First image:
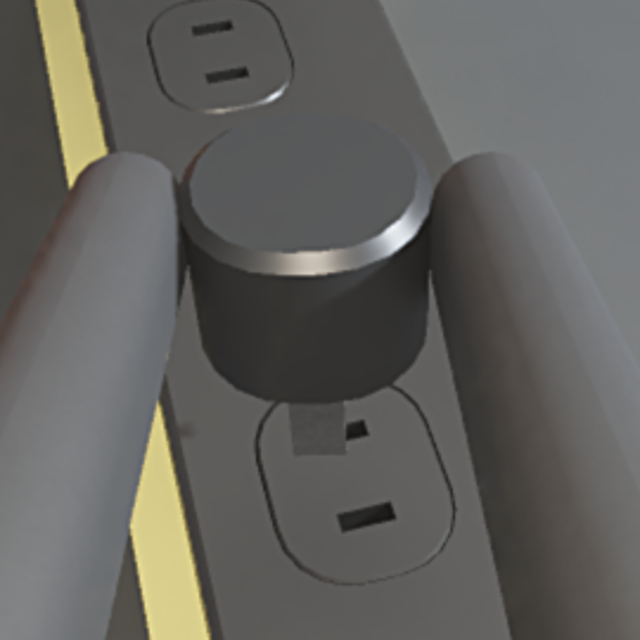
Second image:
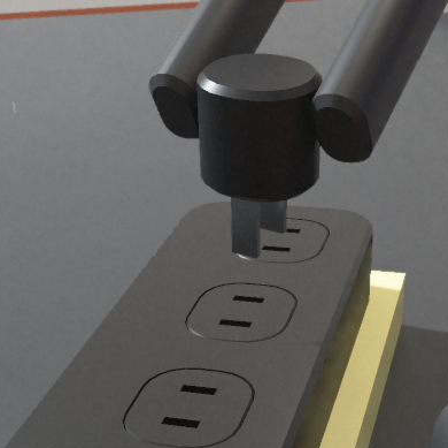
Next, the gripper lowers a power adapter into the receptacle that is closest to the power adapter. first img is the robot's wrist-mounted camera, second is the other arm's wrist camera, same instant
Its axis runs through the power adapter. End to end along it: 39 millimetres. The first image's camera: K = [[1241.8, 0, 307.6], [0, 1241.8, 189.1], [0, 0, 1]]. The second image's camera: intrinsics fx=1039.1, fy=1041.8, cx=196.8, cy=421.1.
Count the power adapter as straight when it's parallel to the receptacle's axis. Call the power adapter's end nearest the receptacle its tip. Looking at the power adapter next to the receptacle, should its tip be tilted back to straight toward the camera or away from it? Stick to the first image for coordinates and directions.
Its tip should be tilted back away from the camera.
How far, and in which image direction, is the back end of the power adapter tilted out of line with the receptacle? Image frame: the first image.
3° to the left
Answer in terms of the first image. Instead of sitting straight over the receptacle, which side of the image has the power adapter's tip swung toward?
Right
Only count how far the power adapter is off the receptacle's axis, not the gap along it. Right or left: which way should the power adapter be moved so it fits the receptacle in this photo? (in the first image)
right
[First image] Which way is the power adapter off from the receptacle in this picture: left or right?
left
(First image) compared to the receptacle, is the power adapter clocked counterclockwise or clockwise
clockwise
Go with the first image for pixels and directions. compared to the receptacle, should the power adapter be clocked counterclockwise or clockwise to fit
counterclockwise
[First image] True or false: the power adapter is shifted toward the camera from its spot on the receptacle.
True
